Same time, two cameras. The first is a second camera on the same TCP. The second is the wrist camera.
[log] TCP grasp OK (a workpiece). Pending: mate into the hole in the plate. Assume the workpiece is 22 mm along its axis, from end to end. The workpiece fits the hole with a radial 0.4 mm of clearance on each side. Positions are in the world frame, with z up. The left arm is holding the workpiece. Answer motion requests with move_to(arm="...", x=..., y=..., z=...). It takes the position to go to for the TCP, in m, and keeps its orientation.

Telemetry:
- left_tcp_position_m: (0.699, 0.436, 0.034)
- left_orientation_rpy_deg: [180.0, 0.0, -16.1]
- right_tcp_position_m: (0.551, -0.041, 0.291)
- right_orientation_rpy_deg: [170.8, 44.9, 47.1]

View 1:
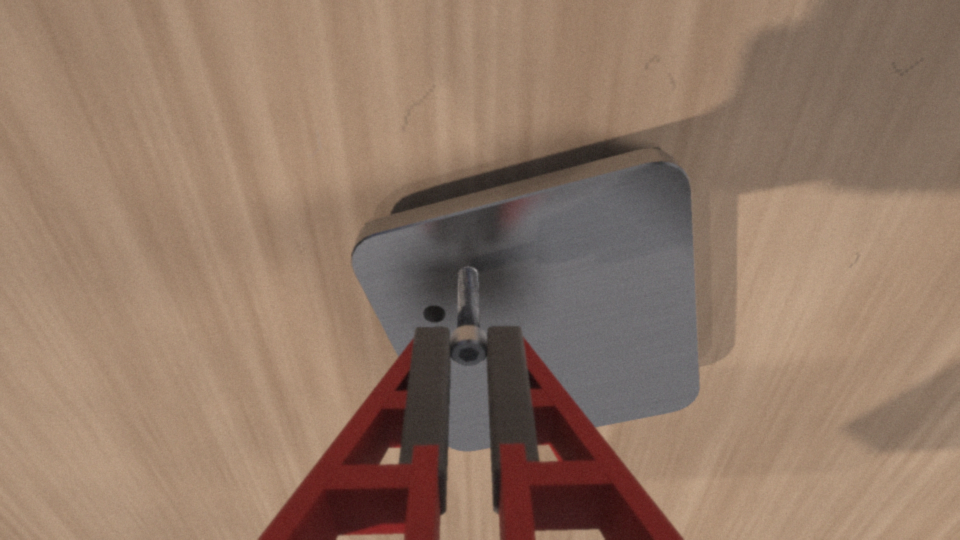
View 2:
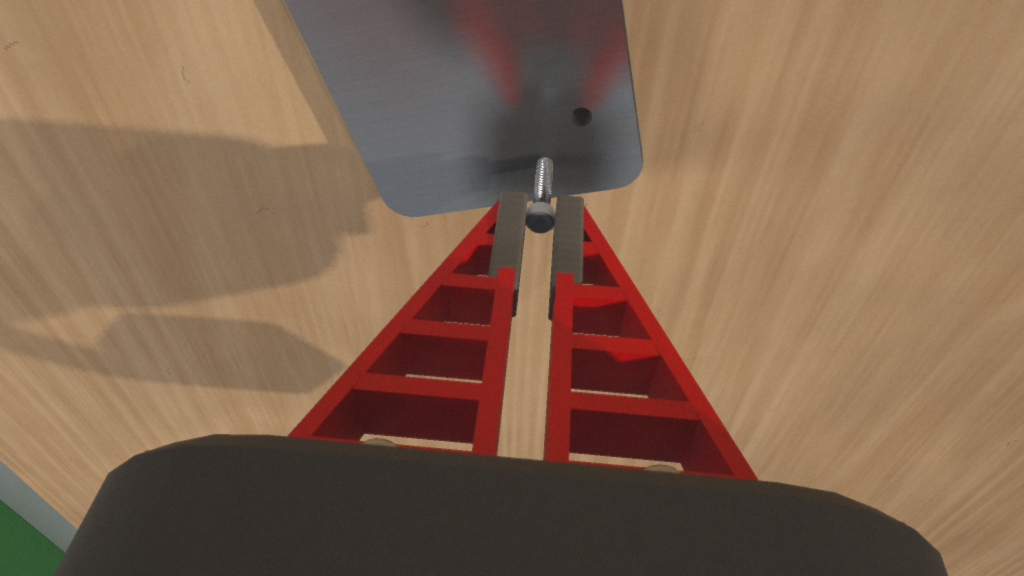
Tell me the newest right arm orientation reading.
[170.8, 44.9, 47.1]
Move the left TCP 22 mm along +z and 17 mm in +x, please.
move_to(arm="left", x=0.716, y=0.436, z=0.056)
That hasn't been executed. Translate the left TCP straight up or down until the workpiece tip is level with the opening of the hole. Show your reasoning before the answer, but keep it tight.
Now at (0.699, 0.436, 0.034)
Move by (0.000, 0.000, -0.002)
x: 0.699 + 0.000 = 0.699
y: 0.436 + 0.000 = 0.436
z: 0.034 - 0.002 = 0.032
So: move_to(arm="left", x=0.699, y=0.436, z=0.032)
